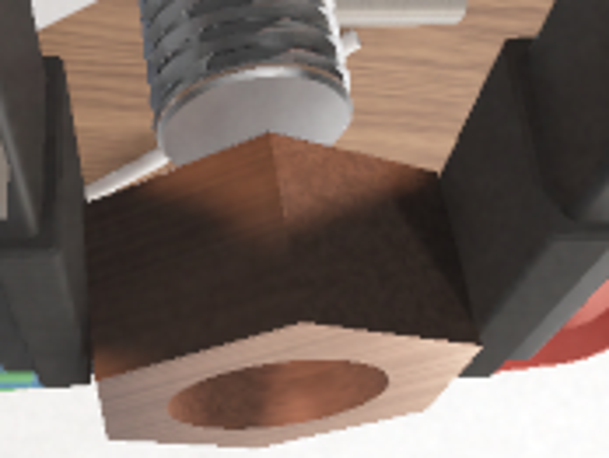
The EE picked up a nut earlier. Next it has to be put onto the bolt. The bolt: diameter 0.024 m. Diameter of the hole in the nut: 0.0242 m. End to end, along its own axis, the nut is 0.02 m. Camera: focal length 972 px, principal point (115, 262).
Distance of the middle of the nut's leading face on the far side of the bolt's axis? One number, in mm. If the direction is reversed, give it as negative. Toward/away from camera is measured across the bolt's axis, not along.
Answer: 6
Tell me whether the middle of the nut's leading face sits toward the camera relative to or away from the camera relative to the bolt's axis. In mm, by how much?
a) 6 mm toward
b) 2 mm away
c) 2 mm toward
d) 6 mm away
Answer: d
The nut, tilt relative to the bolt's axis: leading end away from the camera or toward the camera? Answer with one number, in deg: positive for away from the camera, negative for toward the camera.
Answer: 0
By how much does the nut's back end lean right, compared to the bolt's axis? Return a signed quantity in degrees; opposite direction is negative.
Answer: 0
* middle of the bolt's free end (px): (254, 131)
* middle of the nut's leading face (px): (250, 232)
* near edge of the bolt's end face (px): (247, 78)
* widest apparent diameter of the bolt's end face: 188 px
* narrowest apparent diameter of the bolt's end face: 98 px
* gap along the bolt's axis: 10 mm
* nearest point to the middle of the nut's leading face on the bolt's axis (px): (267, 207)
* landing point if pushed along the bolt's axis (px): (238, 159)
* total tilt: 0°
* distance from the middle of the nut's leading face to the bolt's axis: 6 mm
